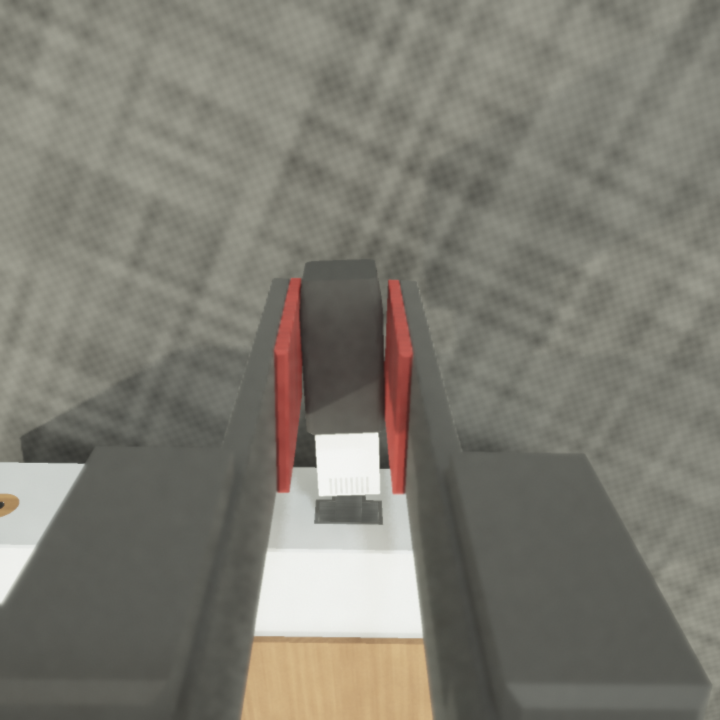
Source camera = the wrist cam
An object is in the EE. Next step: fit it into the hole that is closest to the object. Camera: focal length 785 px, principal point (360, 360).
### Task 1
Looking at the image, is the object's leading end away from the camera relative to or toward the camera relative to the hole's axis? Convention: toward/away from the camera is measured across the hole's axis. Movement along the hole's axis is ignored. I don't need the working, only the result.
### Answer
toward

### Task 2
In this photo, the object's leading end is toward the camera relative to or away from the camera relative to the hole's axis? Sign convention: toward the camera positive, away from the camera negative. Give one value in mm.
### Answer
2.4

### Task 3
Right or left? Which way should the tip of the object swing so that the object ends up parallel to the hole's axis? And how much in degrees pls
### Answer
left, 3.3 degrees

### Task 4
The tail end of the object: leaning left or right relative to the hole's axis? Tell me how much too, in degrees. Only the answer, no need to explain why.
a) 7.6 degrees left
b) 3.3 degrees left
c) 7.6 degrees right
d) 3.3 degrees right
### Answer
b

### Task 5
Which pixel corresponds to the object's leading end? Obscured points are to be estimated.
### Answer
(349, 486)

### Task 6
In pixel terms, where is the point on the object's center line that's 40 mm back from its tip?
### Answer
(340, 290)

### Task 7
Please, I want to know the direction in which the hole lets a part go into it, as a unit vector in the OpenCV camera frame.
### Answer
[-0.02, 0.92, 0.39]

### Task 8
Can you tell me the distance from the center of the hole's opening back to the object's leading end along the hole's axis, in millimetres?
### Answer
7.6 mm

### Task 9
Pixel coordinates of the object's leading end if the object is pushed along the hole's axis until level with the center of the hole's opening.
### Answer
(348, 518)

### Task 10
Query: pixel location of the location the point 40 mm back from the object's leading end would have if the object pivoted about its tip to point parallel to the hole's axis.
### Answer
(353, 290)
